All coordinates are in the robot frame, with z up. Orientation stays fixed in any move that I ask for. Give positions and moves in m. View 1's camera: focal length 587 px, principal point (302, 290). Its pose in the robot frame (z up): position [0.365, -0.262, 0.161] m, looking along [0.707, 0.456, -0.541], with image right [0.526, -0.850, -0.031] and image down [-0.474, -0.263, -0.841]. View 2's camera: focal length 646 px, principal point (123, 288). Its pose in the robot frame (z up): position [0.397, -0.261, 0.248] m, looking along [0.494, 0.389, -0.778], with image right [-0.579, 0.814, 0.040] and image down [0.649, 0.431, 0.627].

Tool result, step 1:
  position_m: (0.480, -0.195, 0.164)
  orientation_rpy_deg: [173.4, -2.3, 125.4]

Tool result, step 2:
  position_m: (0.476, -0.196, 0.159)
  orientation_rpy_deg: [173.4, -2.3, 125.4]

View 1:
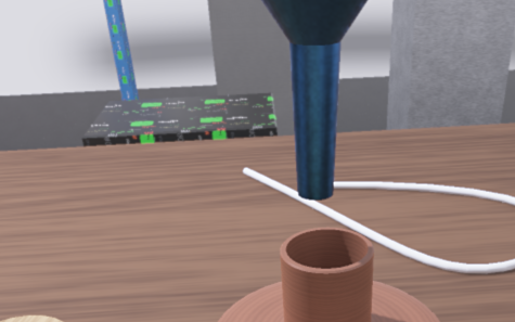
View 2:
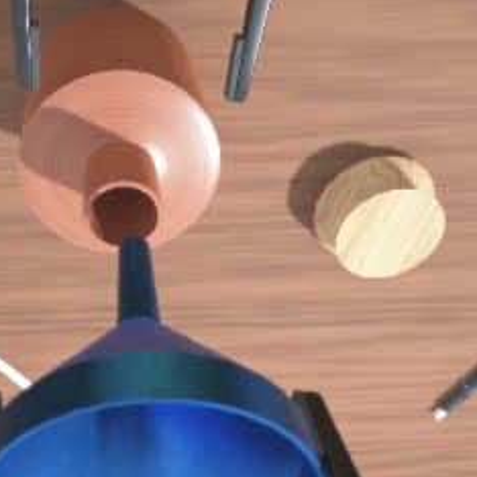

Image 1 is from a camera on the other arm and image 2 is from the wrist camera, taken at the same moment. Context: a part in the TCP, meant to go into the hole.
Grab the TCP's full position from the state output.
(0.476, -0.196, 0.159)
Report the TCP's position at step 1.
(0.480, -0.195, 0.164)
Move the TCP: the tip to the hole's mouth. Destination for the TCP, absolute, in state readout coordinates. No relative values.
(0.477, -0.199, 0.145)
